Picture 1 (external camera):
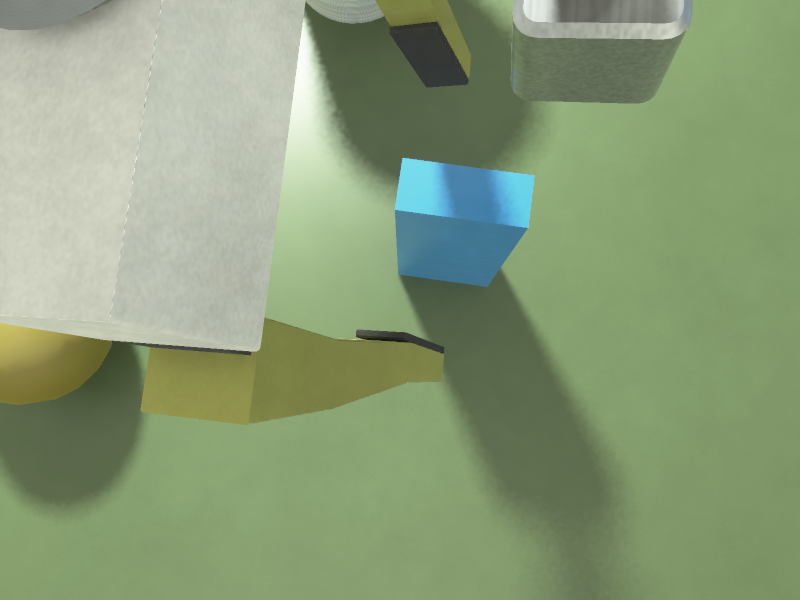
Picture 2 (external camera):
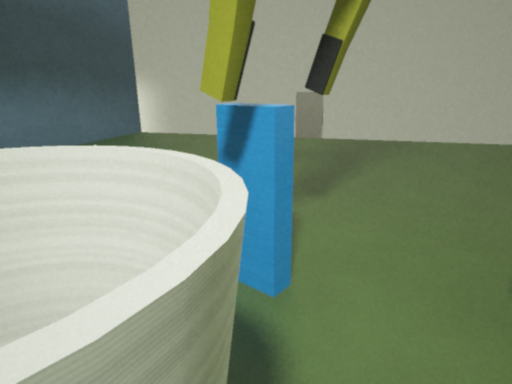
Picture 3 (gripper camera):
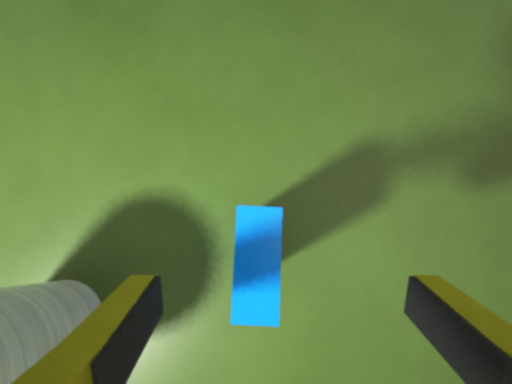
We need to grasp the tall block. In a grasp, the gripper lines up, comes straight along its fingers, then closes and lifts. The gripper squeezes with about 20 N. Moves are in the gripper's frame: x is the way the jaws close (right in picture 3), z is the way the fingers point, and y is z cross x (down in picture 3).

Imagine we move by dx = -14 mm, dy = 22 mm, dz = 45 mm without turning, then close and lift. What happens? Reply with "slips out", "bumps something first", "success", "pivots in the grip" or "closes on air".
success

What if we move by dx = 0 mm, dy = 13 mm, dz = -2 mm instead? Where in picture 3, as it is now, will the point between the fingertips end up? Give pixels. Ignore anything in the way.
(284, 333)

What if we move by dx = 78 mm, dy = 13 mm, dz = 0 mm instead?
(511, 326)

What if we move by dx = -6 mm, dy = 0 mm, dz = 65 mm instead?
(261, 225)

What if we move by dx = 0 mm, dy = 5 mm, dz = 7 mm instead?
(281, 294)

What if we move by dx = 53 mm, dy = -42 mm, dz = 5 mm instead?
(454, 165)

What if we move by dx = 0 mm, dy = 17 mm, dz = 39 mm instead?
(274, 276)
